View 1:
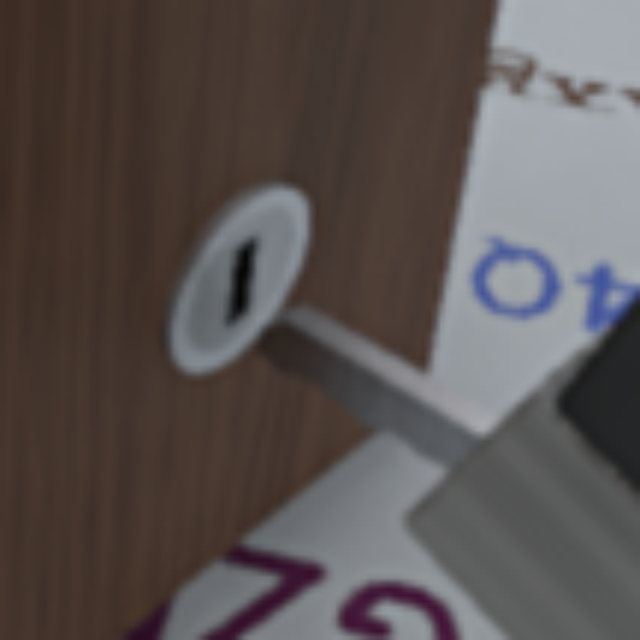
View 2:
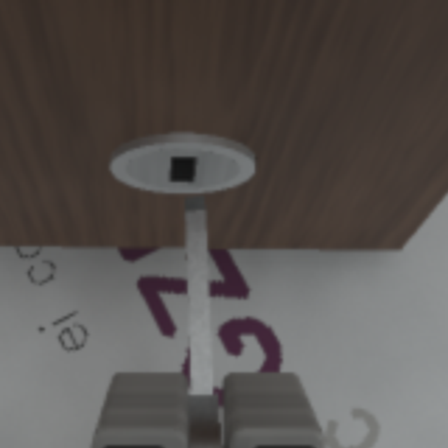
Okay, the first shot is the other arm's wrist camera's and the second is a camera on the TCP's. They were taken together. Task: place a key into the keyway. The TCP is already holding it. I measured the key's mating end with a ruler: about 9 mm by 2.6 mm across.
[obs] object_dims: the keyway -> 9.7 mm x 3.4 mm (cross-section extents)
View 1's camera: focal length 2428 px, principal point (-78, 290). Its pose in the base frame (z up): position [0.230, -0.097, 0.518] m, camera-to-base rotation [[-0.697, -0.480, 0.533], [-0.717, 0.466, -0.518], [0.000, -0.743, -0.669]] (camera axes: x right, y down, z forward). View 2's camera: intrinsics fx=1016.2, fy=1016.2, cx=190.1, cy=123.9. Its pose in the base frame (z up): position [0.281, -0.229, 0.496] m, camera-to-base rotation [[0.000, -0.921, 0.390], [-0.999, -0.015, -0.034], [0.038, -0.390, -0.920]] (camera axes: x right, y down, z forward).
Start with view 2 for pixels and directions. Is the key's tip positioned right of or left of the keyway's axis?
right

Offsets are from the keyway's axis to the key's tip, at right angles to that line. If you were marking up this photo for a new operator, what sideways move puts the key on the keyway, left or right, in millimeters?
Left, 1.6 mm

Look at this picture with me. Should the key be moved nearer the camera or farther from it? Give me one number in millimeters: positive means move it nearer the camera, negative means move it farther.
+6.1 mm

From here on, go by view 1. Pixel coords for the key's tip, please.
(265, 332)

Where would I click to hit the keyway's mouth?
(241, 281)

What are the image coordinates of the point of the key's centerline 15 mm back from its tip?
(399, 412)

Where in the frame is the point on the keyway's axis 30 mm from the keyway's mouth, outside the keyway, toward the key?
(515, 451)

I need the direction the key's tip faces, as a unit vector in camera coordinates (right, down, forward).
[-0.72, -0.46, 0.51]

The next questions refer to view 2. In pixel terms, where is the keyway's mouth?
(183, 169)

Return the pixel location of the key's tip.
(194, 199)

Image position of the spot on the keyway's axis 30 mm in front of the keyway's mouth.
(182, 405)

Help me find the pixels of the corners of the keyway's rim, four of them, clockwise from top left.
(170, 156), (197, 156), (194, 182), (169, 182)

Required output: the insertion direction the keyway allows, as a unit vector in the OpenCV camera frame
[0.00, -0.92, 0.39]

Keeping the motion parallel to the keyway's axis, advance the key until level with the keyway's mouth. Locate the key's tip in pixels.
(194, 185)

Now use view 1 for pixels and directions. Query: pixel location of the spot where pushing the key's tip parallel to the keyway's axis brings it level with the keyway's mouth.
(248, 321)

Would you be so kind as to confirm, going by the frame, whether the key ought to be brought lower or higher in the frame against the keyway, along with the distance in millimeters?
Higher, 2.8 mm

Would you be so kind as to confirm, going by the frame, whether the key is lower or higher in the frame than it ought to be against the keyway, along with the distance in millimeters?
Lower, 2.8 mm
